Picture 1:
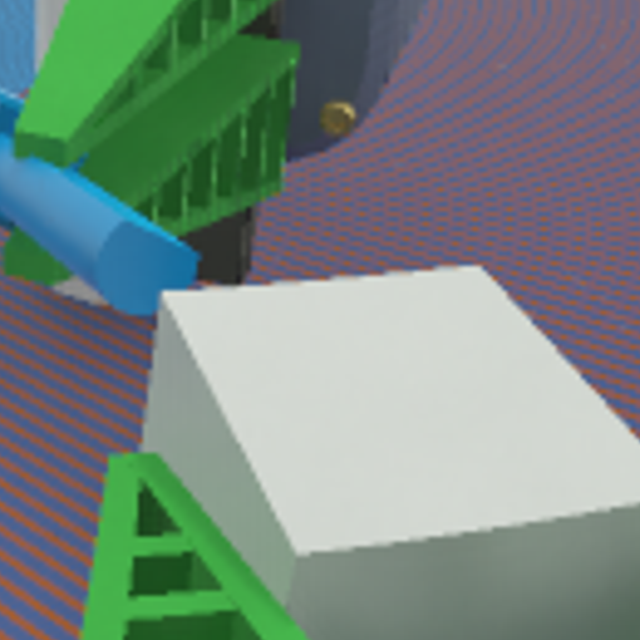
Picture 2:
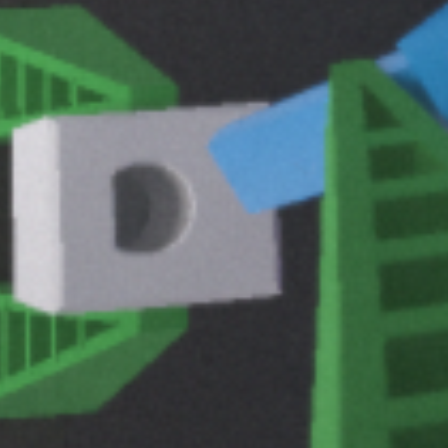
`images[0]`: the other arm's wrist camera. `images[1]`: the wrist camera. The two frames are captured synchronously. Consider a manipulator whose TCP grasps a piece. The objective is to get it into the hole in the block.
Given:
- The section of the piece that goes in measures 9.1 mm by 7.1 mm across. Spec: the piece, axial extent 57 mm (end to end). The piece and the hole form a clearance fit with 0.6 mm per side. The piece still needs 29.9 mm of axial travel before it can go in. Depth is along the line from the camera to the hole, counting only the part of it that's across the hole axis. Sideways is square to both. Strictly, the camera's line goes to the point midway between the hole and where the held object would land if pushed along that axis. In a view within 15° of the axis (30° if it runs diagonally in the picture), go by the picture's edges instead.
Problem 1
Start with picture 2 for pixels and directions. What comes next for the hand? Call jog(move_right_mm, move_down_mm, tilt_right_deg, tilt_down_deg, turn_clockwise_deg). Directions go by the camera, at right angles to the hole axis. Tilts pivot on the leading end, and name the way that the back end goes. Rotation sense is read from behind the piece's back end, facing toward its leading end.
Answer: jog(-3.3, 3.4, -11, 6, 28)

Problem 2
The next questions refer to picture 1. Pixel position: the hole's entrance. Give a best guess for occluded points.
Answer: (298, 404)

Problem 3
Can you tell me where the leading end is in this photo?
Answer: (147, 263)

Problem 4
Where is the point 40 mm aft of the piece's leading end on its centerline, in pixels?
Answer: (17, 168)

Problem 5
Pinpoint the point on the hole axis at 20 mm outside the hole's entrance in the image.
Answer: (222, 278)

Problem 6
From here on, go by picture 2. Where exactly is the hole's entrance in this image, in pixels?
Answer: (145, 208)

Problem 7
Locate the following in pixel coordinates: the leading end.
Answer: (248, 166)

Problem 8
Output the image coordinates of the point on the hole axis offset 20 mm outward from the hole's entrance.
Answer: (189, 206)

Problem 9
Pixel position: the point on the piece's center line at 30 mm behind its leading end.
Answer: (426, 100)

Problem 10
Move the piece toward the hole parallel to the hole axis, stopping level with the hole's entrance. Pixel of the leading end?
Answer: (174, 176)

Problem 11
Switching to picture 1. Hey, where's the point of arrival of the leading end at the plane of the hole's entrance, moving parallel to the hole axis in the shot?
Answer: (244, 449)

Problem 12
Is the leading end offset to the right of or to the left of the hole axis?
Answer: Left

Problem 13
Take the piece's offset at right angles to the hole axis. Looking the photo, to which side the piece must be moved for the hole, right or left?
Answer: Right

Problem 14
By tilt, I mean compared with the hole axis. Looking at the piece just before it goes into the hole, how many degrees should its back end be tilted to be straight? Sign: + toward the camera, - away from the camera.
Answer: +7°

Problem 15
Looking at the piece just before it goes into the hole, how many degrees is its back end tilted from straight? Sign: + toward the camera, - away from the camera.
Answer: -7°
